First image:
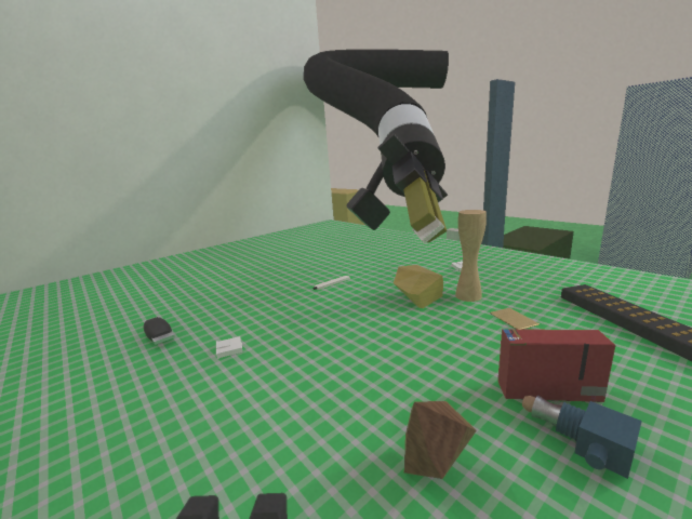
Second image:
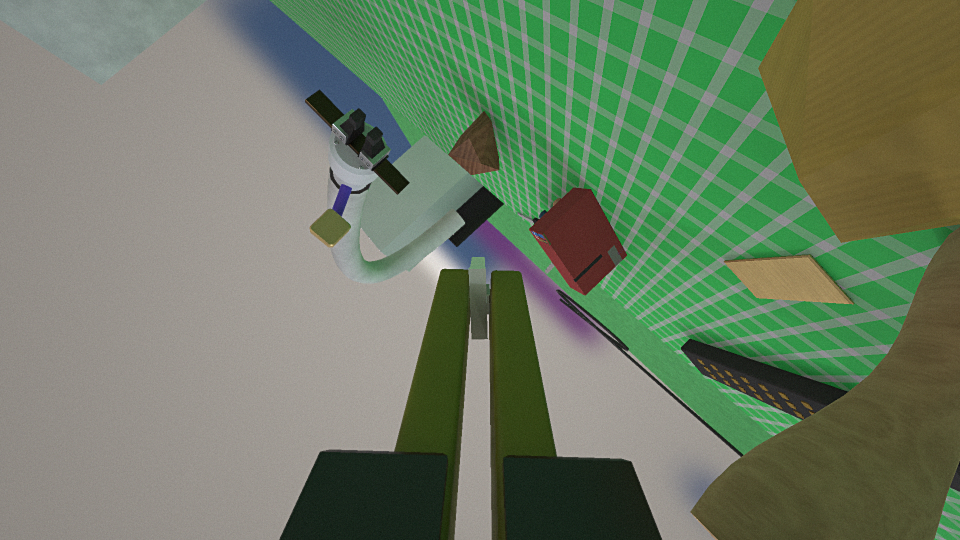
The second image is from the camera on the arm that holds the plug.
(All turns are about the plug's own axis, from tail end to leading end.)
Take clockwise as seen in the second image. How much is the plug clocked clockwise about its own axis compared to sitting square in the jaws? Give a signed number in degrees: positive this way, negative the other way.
-3
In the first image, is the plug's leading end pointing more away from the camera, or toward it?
toward
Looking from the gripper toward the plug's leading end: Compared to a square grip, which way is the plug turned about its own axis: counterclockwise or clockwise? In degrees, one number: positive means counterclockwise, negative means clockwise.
+3
